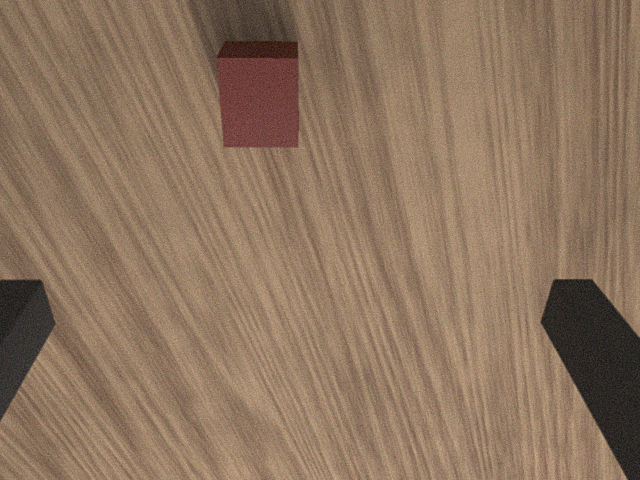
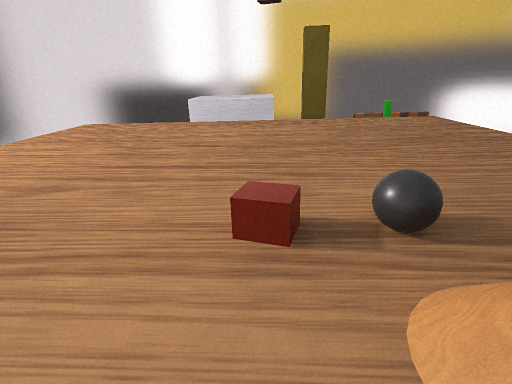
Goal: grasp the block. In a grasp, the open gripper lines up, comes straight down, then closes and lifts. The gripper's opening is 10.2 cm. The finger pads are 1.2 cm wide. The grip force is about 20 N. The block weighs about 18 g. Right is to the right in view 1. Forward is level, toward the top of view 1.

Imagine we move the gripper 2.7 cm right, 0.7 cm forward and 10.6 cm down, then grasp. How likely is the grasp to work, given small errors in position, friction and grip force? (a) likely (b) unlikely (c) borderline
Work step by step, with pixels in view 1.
Open fingertips: (234, 99) and (516, 102)
Their height above the table: 1.3 cm
Way in: a finger hits the block at (222, 126).
Answer: b
